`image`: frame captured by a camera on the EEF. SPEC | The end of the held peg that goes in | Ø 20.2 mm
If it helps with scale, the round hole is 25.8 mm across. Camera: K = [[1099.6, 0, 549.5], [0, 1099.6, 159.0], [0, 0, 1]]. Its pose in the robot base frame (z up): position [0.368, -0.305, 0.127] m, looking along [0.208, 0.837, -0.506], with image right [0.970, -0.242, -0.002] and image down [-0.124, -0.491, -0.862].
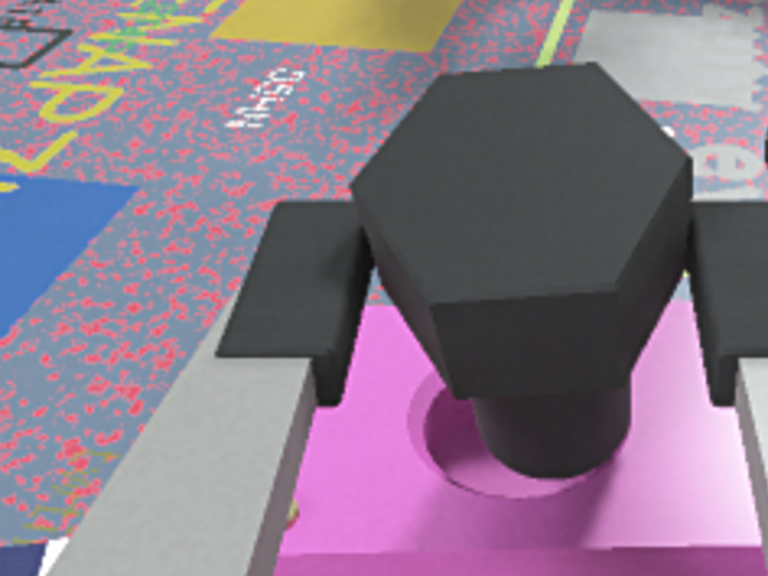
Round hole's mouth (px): [519, 412]
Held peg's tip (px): [553, 406]
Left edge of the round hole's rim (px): [422, 413]
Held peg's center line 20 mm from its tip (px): [541, 322]
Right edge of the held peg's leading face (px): [631, 402]
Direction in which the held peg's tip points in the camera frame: [0.07, 0.66, 0.75]
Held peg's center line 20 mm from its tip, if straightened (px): [553, 282]
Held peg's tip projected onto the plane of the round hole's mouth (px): [553, 426]
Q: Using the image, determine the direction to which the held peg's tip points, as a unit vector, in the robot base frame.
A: [0.14, 0.29, -0.95]
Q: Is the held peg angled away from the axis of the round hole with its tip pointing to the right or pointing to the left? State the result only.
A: Right
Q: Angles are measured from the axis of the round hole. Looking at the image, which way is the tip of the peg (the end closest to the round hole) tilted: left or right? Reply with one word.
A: right
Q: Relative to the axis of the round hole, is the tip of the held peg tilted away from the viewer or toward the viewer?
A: Away
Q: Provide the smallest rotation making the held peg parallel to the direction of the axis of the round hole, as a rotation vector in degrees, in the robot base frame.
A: [-17, 8, 0]
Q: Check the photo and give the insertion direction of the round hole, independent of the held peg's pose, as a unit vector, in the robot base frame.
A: [0.00, 0.00, -1.00]
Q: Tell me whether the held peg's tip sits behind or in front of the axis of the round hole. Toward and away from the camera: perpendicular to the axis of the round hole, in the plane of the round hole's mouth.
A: In front
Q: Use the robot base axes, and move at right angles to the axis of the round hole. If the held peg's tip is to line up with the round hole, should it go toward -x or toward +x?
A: -x
